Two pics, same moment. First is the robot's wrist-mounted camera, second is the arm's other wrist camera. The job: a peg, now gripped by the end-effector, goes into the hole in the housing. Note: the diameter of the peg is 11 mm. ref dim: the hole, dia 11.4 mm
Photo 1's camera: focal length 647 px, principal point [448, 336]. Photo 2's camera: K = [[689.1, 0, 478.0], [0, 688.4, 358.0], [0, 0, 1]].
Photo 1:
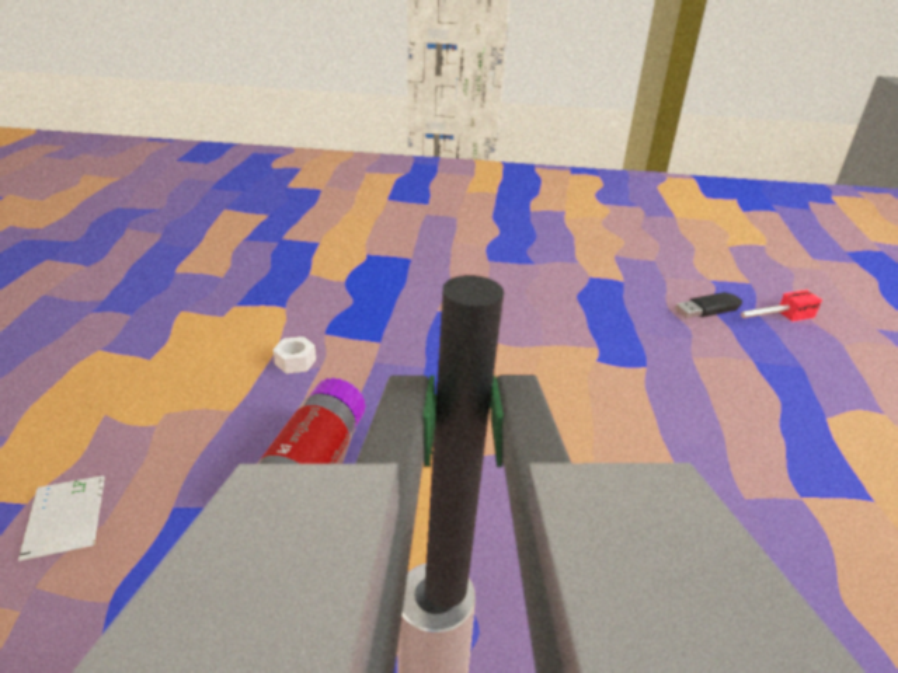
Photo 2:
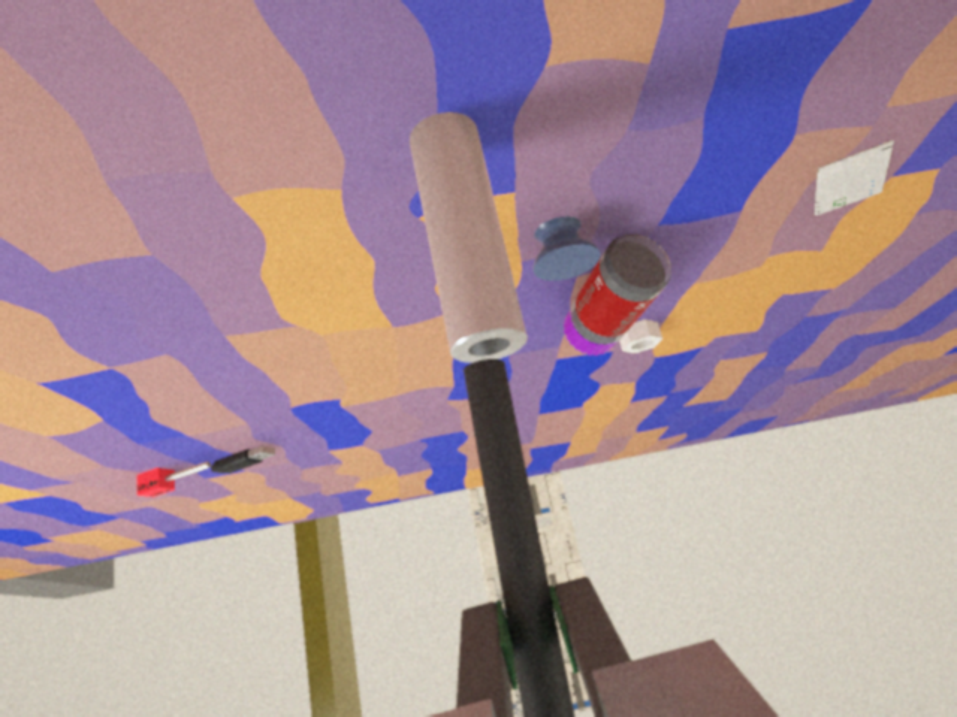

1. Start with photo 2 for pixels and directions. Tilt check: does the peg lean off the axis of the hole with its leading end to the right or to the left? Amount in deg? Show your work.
Leading end at [484, 367]
50 mm back along its center line: [521, 567]
If it were straight, that would be at [526, 566]
The difference has a component of 4.9 px to the left
At about 4.36 px/mm, that's 4.9 / 4.36 = 1.1 mm
Its rear end leans asin(1.1 / 50) = 1° that way, so its leading end points to the right
=> right, 1°
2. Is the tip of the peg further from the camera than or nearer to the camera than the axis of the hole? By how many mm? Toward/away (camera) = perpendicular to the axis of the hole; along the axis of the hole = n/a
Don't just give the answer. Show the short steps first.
Photo 2: leading end at [484, 367], hole at [489, 347]
Photo 1: leading end at [445, 588], hole at [436, 594]
Let g be the gap along the axis, d the offset away from photo 2's camera, and s the offset to the right in photo 2
s ≈ -2.4 mm
In photo 2 it looks 4.7 mm out along the axis: 0.93 g + 0.37 d = 4.7
In photo 1 it looks 1.5 mm out along the axis: 0.56 g + 0.83 d = 1.5
Solving: g = 5.9 mm, d = -2.2 mm
=> nearer, 2.2 mm
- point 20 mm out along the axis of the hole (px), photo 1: [438, 544]
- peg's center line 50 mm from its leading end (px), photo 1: [459, 442]
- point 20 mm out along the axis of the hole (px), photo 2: [504, 419]
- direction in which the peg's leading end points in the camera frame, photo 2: [-0.17, -0.92, 0.36]
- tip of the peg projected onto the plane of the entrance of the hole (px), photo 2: [479, 346]
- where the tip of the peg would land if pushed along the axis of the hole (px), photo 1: [445, 602]
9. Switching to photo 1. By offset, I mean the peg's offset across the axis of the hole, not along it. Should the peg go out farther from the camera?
Yes
